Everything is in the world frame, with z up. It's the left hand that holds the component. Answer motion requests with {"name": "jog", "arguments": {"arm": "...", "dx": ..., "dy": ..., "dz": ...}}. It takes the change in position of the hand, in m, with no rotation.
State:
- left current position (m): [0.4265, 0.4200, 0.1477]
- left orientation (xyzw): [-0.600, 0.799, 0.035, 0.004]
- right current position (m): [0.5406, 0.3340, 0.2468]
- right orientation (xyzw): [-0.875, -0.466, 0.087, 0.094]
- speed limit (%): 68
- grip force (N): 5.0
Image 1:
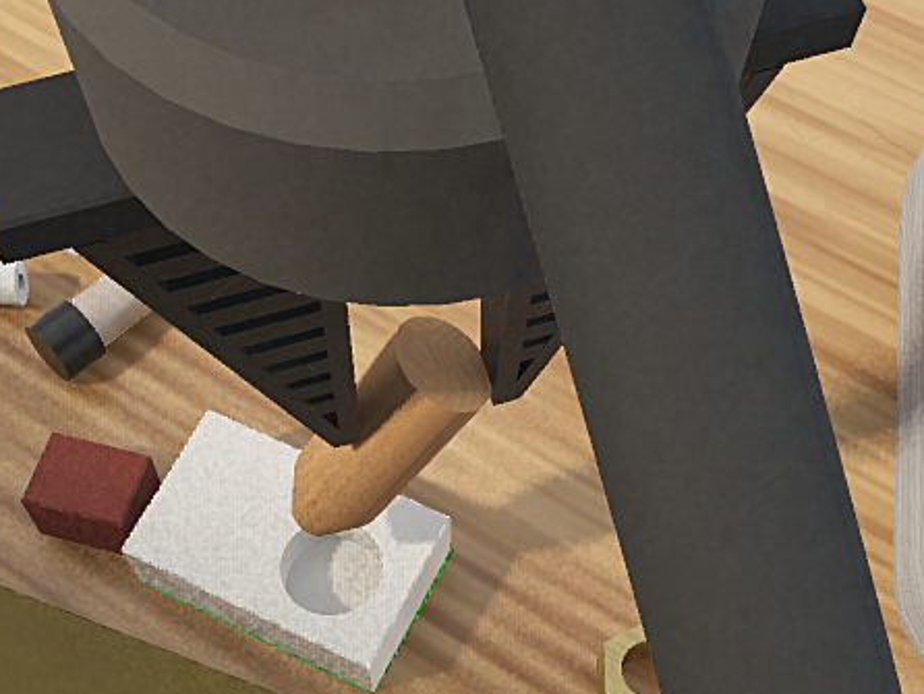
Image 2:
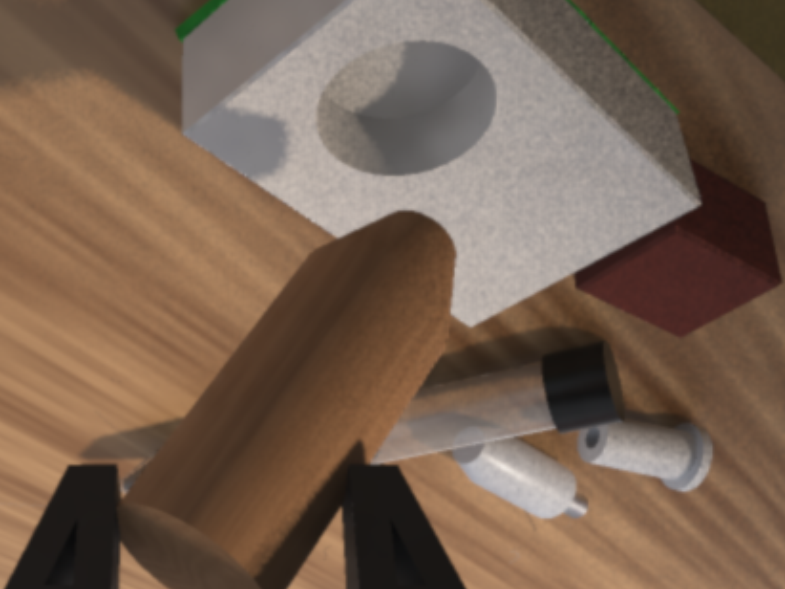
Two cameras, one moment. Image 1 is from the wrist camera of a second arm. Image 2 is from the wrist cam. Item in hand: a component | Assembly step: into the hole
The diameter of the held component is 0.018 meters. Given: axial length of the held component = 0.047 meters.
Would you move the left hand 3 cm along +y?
{"name": "jog", "arguments": {"arm": "left", "dx": 0.0000, "dy": 0.0300, "dz": 0.0000}}
